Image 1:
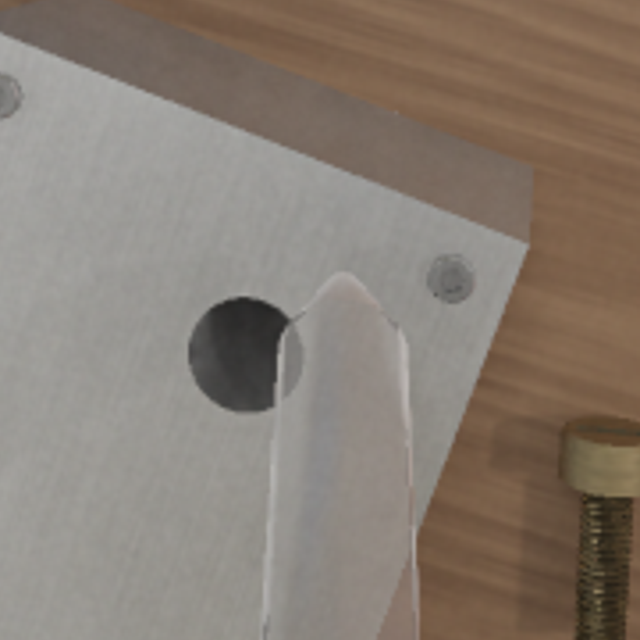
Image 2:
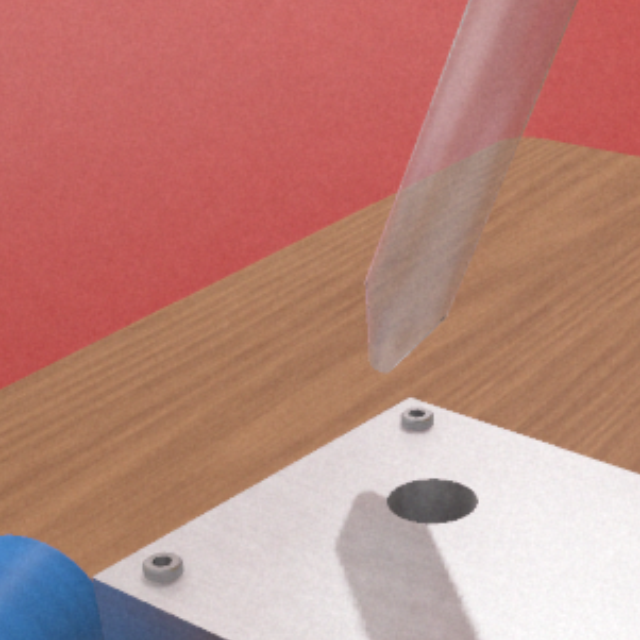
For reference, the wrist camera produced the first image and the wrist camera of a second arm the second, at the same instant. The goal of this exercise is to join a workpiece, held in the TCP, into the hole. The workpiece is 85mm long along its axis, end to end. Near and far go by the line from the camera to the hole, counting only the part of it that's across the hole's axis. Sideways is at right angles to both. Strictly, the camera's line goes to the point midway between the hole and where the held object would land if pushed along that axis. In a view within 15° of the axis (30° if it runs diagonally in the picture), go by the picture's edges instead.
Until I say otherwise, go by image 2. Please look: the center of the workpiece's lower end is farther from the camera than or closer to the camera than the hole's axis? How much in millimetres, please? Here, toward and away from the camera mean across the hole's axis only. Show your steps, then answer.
Image 2: tip at (379, 366), hole at (432, 500)
Image 1: tip at (343, 284), hole at (245, 355)
Let g be the gap along the axis, d the offset away from image 2's camera, and s the offset to the right in image 2
s ≈ -5.9 mm
In image 2 it looks 16.3 mm out along the axis: 0.87 g + 0.49 d + 0.01 s = 16.3
In image 1 it looks -9.5 mm out along the axis: 0.32 g - 0.72 d + 0.61 s = -9.5
Solving: g = 11.3 mm, d = 13.2 mm
Answer: farther, 13.2 mm
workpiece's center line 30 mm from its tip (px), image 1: (341, 534)
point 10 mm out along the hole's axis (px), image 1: (225, 387)
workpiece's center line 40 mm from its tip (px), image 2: (507, 40)
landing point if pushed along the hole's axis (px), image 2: (383, 450)
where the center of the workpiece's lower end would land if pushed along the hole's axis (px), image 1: (357, 255)
